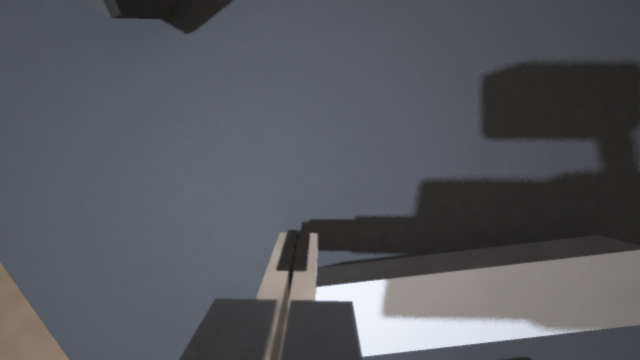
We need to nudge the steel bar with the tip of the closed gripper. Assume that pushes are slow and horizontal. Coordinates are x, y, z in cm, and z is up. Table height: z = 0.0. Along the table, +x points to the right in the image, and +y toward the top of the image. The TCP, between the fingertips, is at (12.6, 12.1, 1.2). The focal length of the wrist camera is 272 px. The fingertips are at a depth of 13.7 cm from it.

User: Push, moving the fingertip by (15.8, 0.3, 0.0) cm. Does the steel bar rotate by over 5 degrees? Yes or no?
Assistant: No
